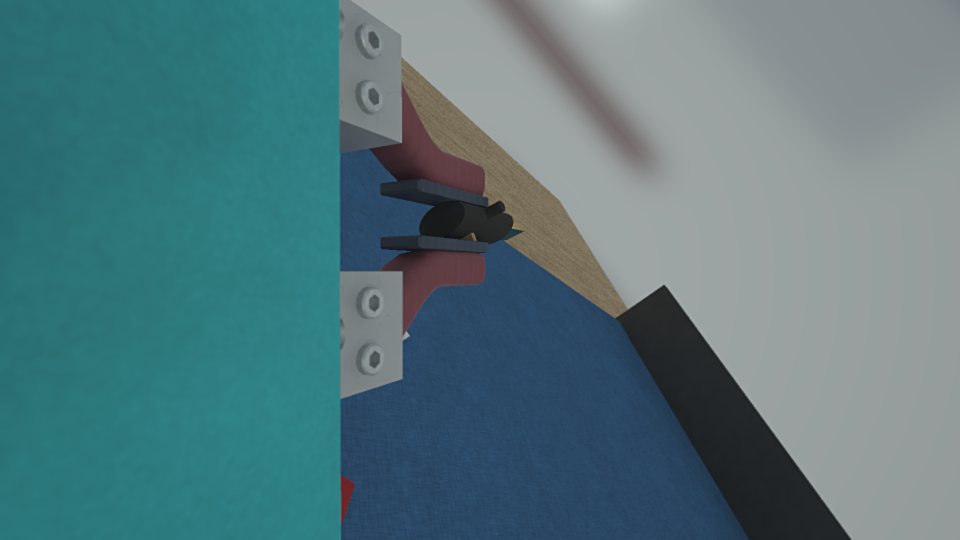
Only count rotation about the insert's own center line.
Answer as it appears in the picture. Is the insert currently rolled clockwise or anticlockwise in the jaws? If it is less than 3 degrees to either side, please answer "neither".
Anticlockwise
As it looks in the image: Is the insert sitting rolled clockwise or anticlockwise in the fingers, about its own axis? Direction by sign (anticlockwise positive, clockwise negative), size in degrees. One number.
22
